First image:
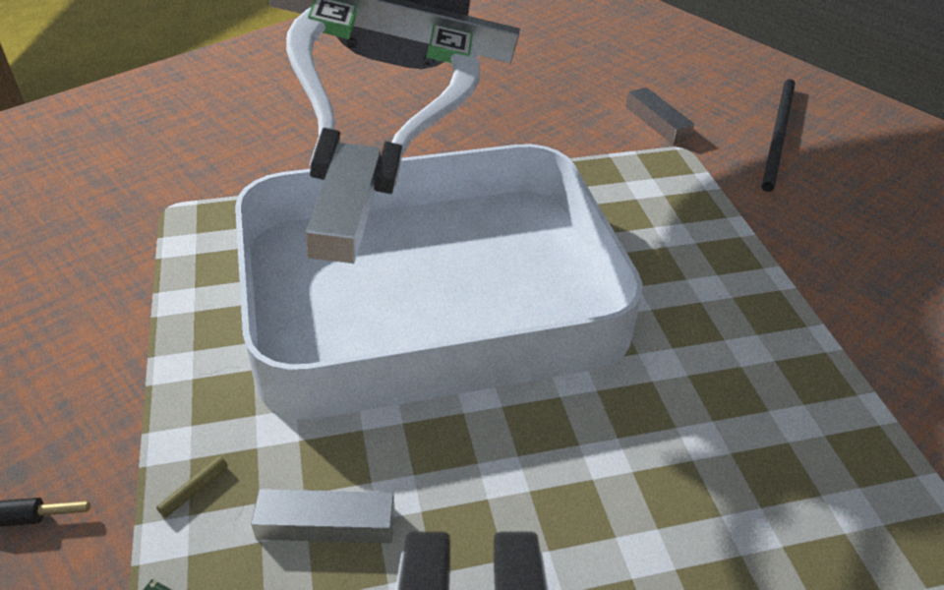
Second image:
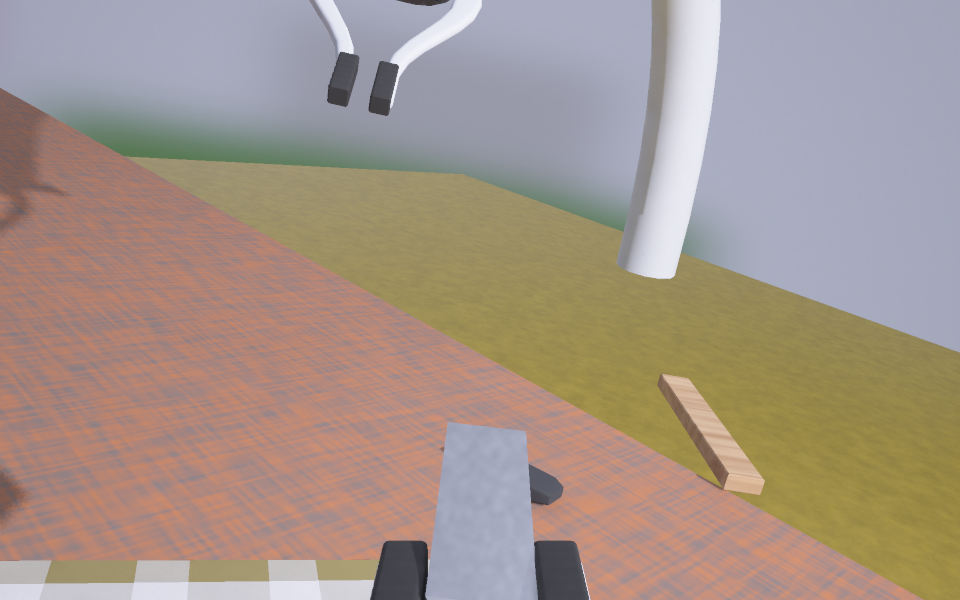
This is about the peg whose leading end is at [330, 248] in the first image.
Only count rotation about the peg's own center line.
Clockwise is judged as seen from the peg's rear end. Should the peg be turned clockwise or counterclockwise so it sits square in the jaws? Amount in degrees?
counterclockwise, 7°
